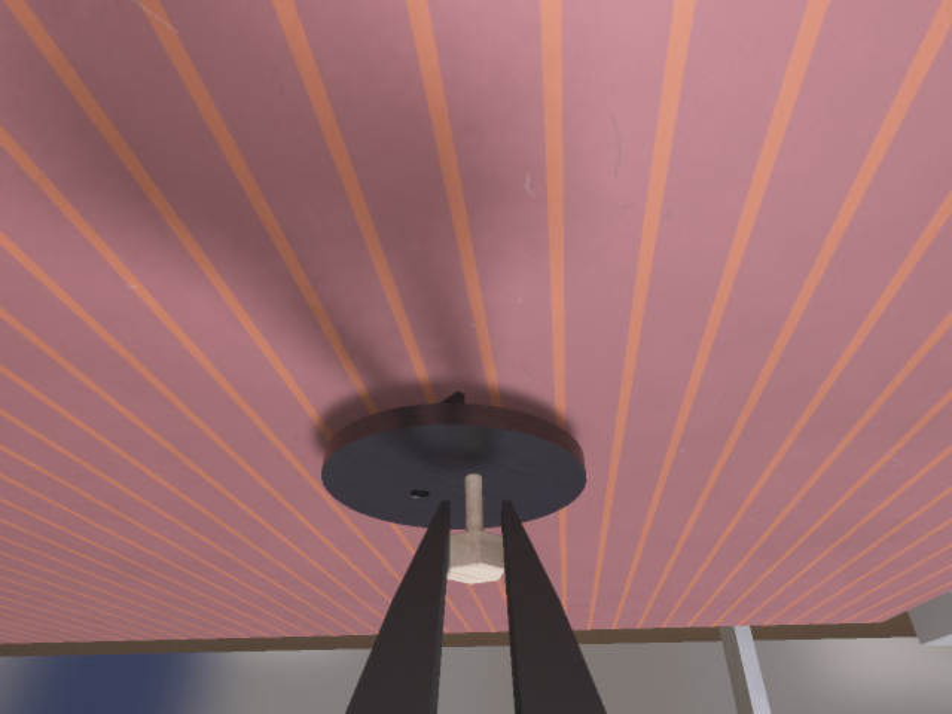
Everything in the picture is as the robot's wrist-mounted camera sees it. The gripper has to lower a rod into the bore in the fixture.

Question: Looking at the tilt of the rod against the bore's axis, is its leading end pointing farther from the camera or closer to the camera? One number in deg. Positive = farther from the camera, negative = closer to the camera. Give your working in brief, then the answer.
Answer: Leading end at (473, 476)
30 mm back along its center line: (475, 567)
If it were straight, that would be at (473, 569)
The difference has a component of 1.2 px closer to the camera
At about 0.93 px/mm, that's 1.2 / 0.93 = 1.3 mm
Its rear end leans asin(1.3 / 30) = 2° that way, so its leading end points farther from the camera
So: 2
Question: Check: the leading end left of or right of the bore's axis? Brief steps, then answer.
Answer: Leading end at (473, 476), bore at (419, 494)
Gap along the axis ≈ 3.6 mm
Pushed straight in, it lands at (473, 466)
Its miss has a component of 52.9 px right
Scale that way ≈ 2.84 px/mm
Offset = 52.9 / 2.84 = 18.6 mm
So: Right
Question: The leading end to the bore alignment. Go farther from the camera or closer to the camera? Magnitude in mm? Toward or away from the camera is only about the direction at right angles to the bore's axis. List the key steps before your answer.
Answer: Leading end at (473, 476), bore at (419, 494)
Gap along the axis ≈ 3.6 mm
Pushed straight in, it lands at (473, 466)
Its miss has a component of 29.4 px closer to the camera
Scale that way ≈ 1.13 px/mm
Offset = 29.4 / 1.13 = 26.0 mm
So: 26.0 mm farther
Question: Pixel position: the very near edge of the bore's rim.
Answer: (419, 490)
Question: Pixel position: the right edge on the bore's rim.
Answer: (429, 494)
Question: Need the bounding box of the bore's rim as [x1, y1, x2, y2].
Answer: [409, 490, 429, 498]
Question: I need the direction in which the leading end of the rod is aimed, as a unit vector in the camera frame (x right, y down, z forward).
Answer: [-0.02, -0.80, 0.60]
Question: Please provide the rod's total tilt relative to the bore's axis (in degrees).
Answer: 3
